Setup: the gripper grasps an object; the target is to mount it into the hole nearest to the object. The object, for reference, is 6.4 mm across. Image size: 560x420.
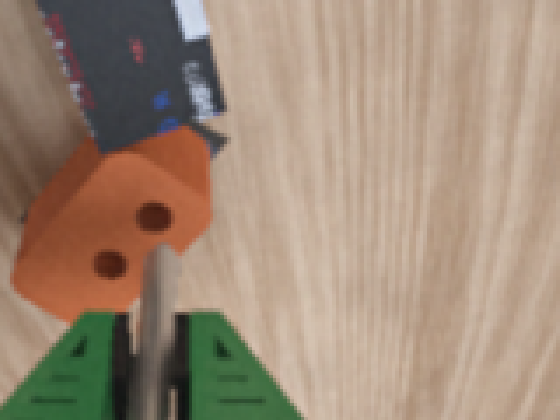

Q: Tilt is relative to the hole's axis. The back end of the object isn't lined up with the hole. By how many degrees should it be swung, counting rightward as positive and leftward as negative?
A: +1.9°
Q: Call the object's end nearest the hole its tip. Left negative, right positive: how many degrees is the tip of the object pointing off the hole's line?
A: 1.9°
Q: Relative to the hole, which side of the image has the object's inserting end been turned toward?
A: Right
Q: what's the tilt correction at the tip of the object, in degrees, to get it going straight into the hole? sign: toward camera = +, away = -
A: -4.0°
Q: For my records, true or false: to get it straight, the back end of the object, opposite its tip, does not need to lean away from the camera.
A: True
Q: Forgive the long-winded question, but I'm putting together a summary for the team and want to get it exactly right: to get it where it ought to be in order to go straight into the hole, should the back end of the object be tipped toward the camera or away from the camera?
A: Toward
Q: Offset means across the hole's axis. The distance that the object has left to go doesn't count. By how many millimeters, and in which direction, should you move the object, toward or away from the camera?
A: 3 mm away from the camera
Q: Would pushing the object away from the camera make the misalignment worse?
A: No
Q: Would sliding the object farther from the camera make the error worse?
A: No
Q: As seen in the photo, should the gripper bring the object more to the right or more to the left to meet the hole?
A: It should bring it more to the left.
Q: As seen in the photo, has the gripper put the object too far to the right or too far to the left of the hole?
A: It has put it too far to the right.
